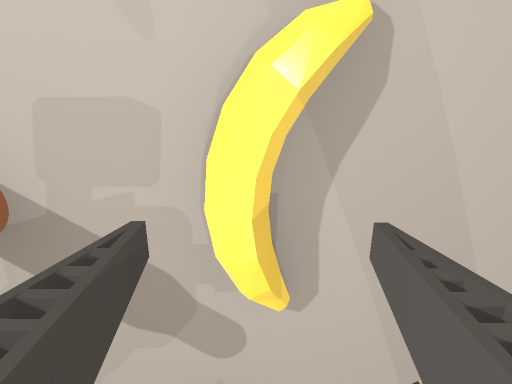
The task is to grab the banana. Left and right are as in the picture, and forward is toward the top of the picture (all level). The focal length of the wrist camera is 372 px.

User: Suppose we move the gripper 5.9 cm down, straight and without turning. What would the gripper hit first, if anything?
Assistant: Nothing
